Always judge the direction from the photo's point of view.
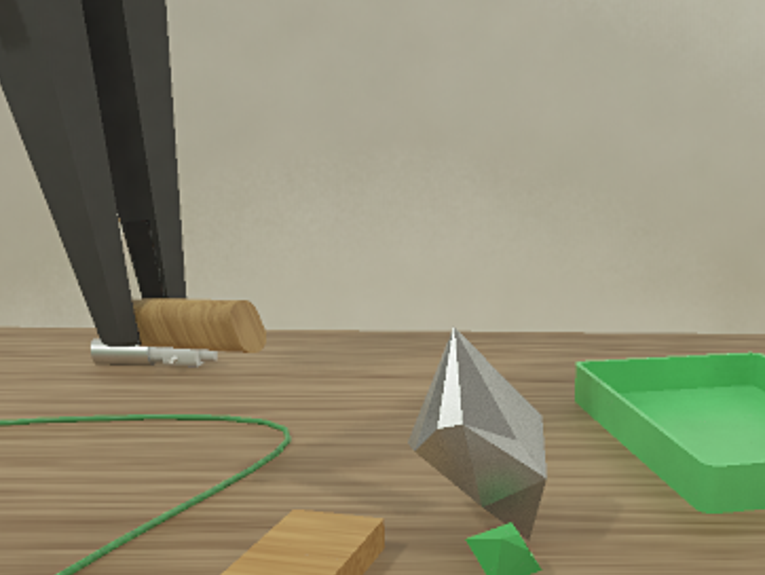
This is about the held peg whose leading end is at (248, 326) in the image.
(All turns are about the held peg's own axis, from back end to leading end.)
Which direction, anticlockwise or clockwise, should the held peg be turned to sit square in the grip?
Clockwise
